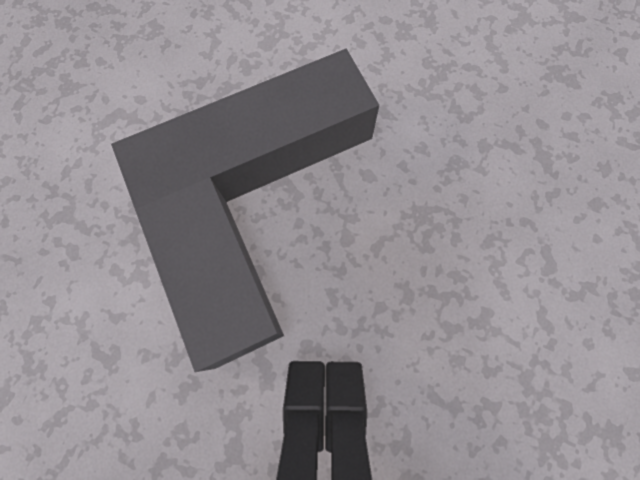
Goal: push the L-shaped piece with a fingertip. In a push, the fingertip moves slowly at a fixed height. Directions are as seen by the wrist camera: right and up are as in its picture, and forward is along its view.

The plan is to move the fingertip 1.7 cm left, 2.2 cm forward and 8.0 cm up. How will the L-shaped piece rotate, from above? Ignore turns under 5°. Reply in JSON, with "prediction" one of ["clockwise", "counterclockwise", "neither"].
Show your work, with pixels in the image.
The push goes from (325, 381) to (269, 105).
In the image, it goes mostly up.
The center of mass is at (238, 189). Projected to the push's height, it's at (240, 194).
The push's line passes right of the center of mass.
Pushing up, right of the center of mass, turns it counterclockwise.
Answer: {"prediction": "counterclockwise"}
